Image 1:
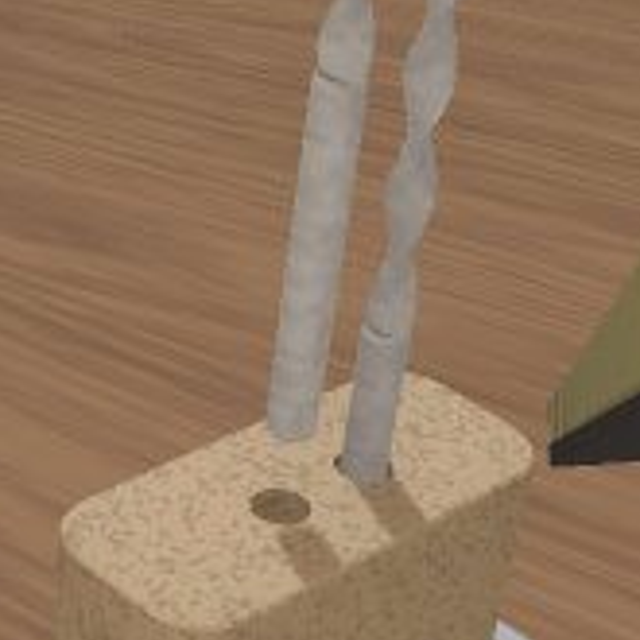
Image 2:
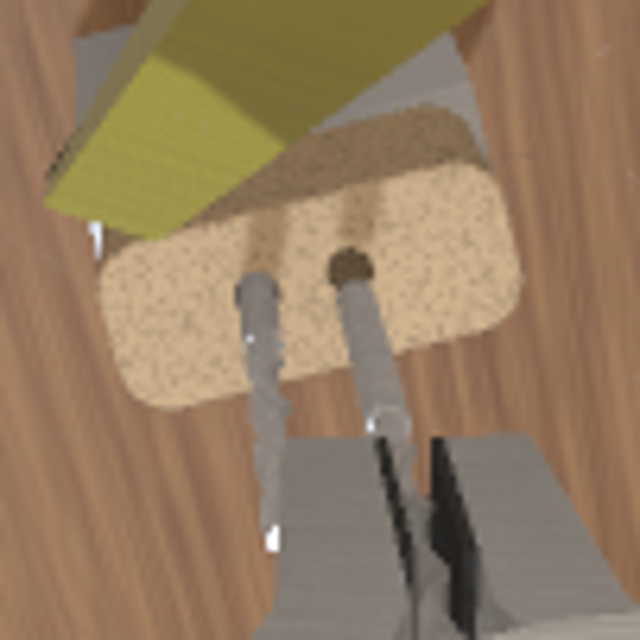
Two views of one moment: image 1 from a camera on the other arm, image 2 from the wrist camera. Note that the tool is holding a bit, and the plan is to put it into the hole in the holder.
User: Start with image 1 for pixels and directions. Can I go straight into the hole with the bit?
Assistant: Yes. It's lined up and straight, so guide it straight in.
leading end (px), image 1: (290, 431)
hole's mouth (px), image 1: (280, 506)
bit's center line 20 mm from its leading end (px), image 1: (325, 186)
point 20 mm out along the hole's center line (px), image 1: (313, 274)
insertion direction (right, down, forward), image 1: [-0.12, 0.79, 0.60]
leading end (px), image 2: (356, 297)
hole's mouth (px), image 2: (349, 271)
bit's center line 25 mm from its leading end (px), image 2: (384, 411)
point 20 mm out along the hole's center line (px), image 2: (370, 352)
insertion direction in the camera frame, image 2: [-0.06, -0.22, 0.97]
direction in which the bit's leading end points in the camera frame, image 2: [-0.06, -0.22, 0.97]
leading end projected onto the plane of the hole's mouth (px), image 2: (349, 271)
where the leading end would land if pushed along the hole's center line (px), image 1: (280, 506)
